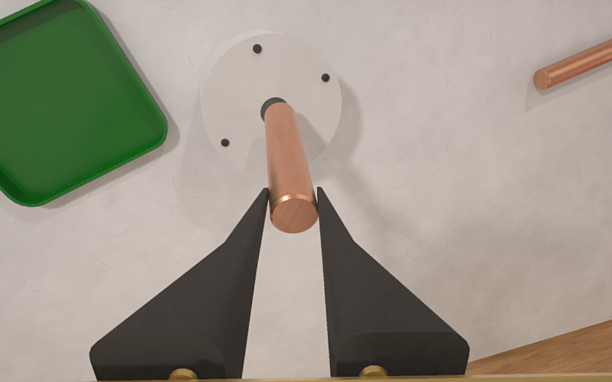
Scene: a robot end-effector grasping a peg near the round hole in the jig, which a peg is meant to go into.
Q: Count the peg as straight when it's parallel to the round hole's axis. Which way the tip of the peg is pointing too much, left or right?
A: It points too much to the right.
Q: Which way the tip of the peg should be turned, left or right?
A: It should be turned to the left.
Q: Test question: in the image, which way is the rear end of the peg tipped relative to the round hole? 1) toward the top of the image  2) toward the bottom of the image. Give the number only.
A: 2
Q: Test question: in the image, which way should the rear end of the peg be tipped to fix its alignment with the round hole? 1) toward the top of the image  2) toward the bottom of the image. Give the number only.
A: 1
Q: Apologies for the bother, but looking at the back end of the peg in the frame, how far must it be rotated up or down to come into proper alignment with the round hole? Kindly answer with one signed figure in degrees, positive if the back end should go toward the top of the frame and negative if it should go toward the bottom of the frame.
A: +8°
